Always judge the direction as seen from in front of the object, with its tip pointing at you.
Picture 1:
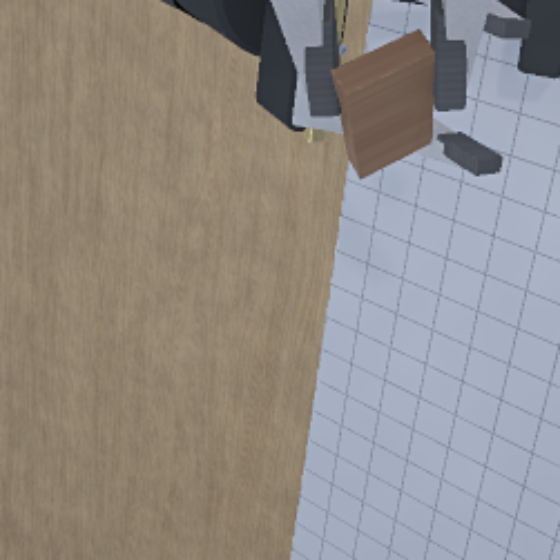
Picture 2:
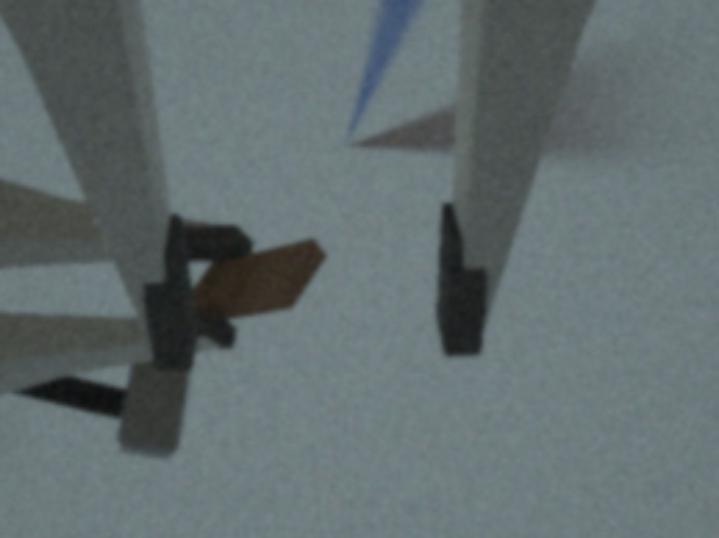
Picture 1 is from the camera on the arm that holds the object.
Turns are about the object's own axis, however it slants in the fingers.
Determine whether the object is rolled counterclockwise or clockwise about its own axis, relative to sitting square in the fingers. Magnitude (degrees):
Clockwise, 26°
